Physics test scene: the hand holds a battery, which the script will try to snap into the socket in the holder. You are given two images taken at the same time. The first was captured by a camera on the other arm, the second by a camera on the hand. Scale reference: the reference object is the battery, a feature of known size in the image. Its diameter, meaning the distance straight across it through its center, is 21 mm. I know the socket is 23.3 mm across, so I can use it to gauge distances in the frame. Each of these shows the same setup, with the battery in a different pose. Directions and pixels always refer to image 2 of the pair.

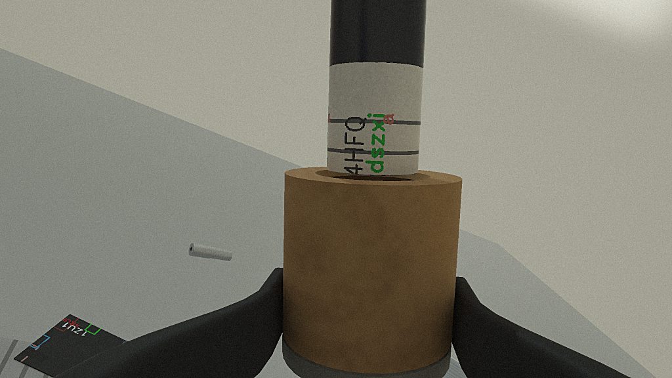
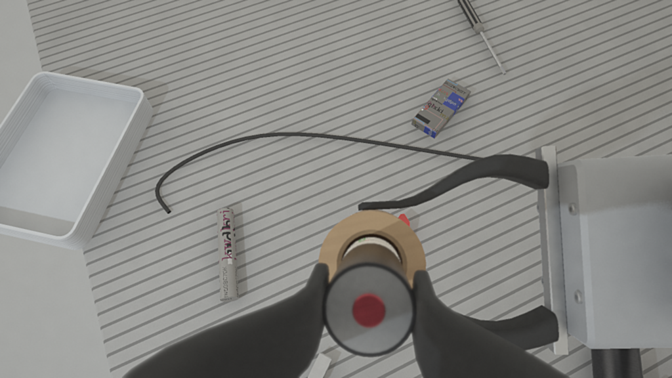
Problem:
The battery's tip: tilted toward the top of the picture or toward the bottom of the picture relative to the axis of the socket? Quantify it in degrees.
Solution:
0 degrees
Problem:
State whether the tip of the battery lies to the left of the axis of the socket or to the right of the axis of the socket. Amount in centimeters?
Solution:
0.01 cm left
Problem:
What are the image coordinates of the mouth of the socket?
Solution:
[371, 265]
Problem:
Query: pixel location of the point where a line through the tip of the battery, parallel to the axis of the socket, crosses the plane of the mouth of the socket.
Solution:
[371, 265]
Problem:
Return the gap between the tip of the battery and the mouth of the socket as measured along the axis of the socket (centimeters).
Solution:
0.05

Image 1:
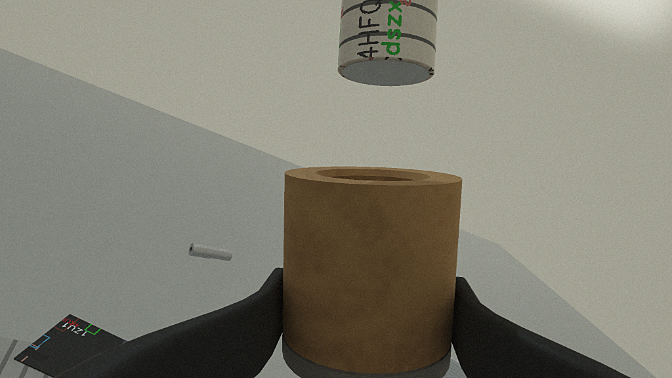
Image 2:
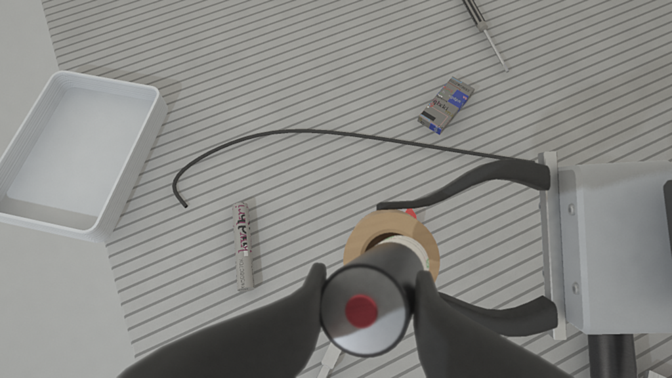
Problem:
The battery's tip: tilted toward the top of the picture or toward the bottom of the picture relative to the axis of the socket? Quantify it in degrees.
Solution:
0 degrees
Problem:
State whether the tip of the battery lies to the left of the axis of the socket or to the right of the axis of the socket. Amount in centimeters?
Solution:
0.26 cm right
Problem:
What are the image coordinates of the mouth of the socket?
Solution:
[391, 260]
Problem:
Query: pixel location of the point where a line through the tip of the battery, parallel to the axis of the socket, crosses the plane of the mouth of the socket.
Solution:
[397, 255]
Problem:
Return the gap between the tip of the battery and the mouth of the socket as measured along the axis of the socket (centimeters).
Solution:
2.22

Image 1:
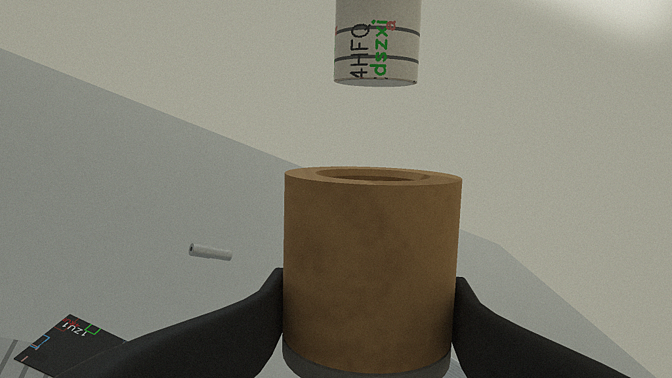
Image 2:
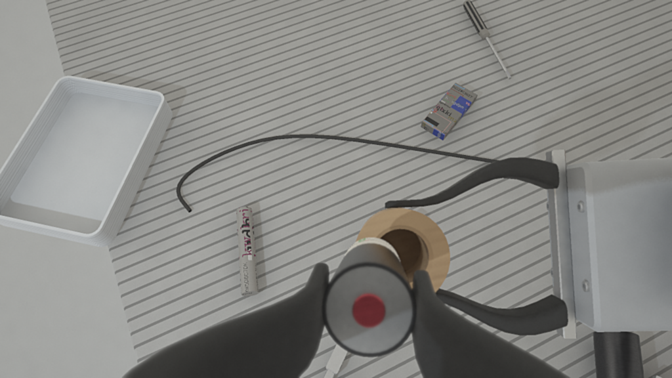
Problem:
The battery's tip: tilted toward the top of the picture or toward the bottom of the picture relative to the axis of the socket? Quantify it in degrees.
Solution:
0 degrees
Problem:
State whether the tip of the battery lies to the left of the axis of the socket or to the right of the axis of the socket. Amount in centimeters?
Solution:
1.23 cm left
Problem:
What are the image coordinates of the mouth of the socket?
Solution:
[401, 256]
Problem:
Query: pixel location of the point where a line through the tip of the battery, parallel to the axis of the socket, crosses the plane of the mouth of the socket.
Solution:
[371, 258]
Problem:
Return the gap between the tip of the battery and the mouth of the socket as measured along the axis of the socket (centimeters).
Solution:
2.17
